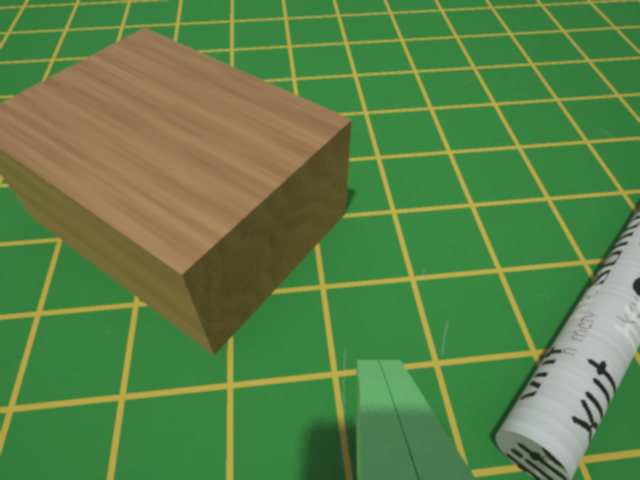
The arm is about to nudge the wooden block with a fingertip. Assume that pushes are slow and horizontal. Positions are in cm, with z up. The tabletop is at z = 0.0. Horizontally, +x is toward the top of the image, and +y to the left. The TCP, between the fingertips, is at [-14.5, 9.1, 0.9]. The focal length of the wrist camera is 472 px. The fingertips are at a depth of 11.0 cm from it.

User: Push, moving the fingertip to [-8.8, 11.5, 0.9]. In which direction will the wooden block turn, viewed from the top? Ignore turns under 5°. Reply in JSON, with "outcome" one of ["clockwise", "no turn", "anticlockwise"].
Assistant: {"outcome": "anticlockwise"}

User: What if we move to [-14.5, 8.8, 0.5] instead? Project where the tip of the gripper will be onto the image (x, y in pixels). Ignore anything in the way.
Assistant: [385, 392]
